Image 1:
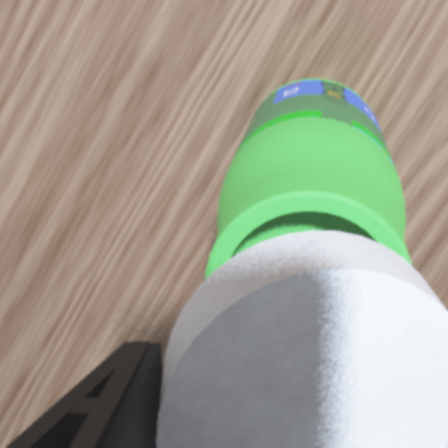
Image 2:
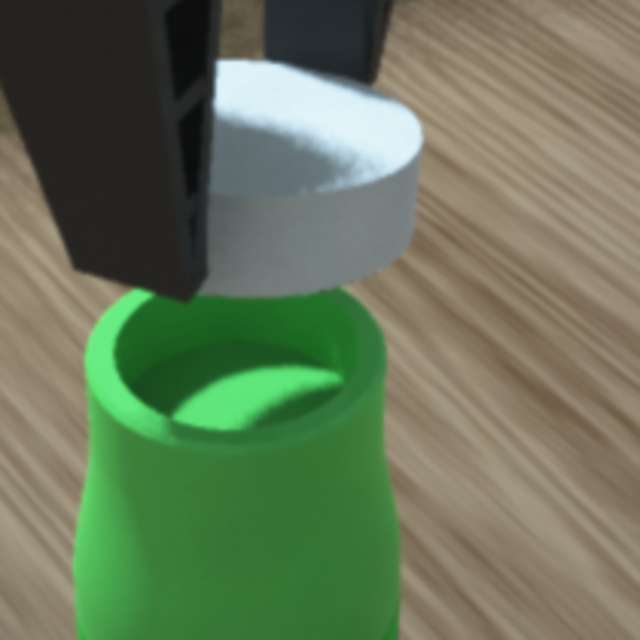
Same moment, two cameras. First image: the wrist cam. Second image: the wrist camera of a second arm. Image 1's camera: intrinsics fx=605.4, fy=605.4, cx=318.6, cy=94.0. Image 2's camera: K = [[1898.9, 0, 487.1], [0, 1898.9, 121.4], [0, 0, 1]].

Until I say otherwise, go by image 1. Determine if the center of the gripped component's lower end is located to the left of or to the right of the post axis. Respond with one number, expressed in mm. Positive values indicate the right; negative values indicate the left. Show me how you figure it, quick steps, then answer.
Leading end at (310, 364), post at (309, 292)
Gap along the axis ≈ 22.3 mm
Pushed straight on, it lands at (311, 294)
Its miss has a component of 2.3 px to the right
Scale that way ≈ 4.95 px/mm
Offset = 2.3 / 4.95 = 0.5 mm
So: +0.5
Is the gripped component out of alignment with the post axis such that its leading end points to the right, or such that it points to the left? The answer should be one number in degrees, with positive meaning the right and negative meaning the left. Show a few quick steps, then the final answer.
Leading end at (310, 364)
10 mm back along its center line: (321, 404)
If it were straight, that would be at (309, 407)
The difference has a component of 12.1 px to the right
At about 6.68 px/mm, that's 12.1 / 6.68 = 1.8 mm
Its back end leans asin(1.8 / 10) = 10° that way, so its leading end points to the left
So: -10
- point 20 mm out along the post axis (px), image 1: (307, 353)
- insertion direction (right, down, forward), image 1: [0.00, -0.20, 0.98]
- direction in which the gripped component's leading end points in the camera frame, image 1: [-0.18, -0.17, 0.97]
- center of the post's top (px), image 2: (237, 347)
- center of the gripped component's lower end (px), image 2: (241, 218)
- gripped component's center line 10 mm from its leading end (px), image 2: (244, 150)
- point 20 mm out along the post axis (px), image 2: (236, 233)
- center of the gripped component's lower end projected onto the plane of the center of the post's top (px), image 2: (241, 345)
